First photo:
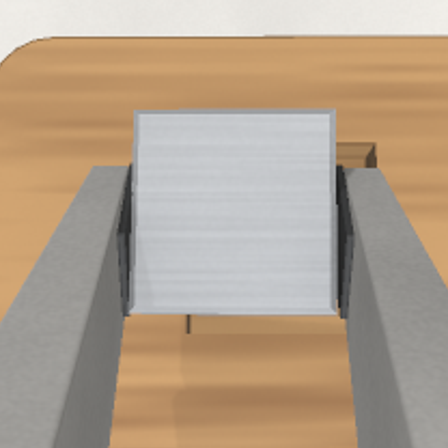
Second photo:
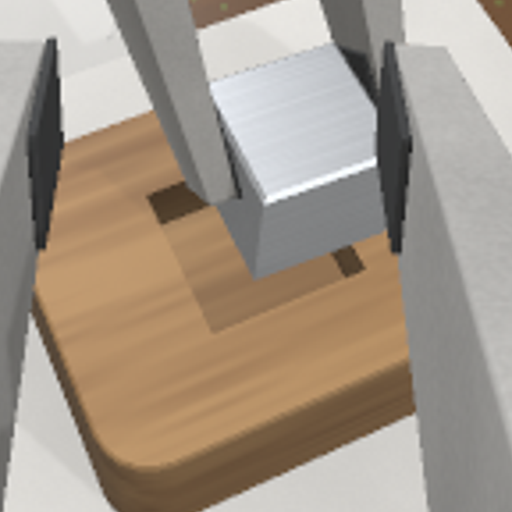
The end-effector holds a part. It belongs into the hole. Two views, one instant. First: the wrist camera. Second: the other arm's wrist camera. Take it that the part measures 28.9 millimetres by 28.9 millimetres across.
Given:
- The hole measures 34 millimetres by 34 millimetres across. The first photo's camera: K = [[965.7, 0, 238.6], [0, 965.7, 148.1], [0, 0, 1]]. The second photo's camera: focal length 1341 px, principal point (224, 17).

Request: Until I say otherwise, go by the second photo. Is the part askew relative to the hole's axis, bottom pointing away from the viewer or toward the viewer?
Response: toward
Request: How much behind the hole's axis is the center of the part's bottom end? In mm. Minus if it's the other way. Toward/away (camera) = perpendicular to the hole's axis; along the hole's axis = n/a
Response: 3
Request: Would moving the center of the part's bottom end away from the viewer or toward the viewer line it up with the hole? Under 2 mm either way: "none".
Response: toward
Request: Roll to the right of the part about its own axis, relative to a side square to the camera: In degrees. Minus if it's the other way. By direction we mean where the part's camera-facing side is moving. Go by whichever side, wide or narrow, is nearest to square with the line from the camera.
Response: 33
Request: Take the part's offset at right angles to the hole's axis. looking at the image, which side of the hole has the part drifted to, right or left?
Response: right
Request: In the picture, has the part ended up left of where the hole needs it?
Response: No
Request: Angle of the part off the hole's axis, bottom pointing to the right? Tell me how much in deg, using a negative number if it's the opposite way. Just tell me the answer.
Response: -1
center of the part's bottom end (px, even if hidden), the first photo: (242, 228)
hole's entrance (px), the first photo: (283, 235)
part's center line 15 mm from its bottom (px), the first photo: (237, 218)
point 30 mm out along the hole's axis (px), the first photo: (293, 209)
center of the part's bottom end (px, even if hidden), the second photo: (288, 200)
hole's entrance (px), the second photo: (254, 231)
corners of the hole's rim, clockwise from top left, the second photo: (145, 195), (291, 139), (366, 269), (212, 334)
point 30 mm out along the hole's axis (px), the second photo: (259, 155)
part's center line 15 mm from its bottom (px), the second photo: (295, 157)
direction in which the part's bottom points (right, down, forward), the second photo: [-0.05, 0.65, 0.76]
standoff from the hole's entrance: 8 mm
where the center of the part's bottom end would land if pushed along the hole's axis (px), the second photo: (286, 220)
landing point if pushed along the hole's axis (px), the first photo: (241, 234)
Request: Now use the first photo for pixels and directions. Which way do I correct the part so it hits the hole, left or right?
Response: right
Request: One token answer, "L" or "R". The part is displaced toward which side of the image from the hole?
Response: L
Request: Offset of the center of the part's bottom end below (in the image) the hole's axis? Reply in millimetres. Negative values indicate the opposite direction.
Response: 0
